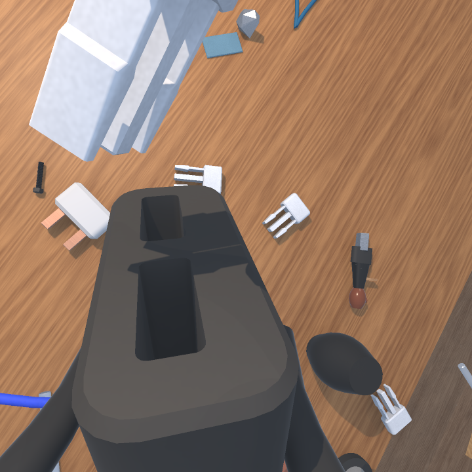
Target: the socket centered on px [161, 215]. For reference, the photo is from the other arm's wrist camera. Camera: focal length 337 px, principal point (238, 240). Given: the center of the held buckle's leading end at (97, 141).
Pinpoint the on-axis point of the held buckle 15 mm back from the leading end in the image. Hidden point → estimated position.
(145, 36)
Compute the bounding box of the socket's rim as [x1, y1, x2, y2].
[139, 194, 186, 242]
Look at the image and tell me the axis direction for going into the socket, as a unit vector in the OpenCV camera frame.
[-0.02, 0.86, 0.52]
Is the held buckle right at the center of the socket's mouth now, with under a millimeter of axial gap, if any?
no
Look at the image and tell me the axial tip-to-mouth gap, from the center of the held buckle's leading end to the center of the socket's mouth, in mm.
19.7 mm
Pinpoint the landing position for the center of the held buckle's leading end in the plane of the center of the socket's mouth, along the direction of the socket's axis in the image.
(120, 257)
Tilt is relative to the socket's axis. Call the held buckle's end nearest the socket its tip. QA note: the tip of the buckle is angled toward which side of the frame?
Left
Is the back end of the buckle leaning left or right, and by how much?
Right, 32°
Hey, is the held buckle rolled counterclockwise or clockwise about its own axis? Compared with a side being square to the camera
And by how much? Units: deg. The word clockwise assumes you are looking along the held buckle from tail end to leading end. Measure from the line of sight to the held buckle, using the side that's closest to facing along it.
clockwise, 25°
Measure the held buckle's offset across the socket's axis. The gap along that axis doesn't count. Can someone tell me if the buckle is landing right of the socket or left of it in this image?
It's landing left of it.
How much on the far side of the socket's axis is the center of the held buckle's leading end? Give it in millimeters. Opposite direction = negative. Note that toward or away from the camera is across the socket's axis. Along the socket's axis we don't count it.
-14.3
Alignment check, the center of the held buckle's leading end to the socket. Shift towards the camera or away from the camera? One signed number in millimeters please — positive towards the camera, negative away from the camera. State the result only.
-14.3
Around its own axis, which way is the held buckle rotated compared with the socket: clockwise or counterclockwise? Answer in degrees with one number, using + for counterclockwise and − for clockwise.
-24
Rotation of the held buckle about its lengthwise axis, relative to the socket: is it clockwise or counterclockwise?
clockwise
